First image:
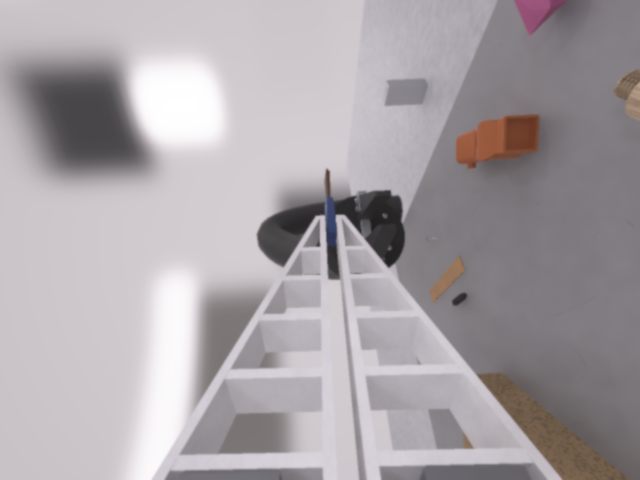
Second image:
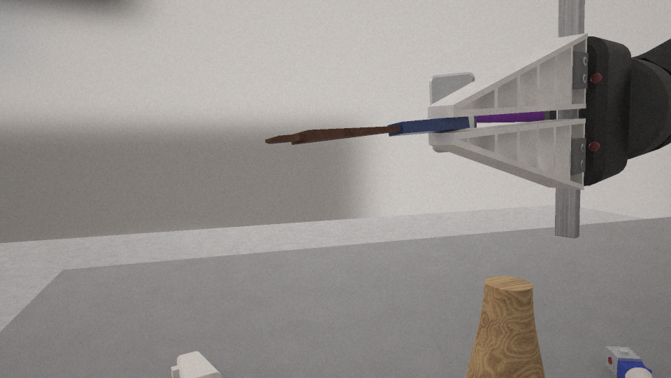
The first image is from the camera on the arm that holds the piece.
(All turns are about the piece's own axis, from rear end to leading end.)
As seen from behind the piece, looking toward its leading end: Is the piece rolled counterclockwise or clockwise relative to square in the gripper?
Clockwise

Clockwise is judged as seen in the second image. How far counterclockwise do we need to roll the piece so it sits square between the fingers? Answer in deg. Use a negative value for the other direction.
-9

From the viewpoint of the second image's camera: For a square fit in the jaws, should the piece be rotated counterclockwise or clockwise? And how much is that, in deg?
Clockwise, 9 deg
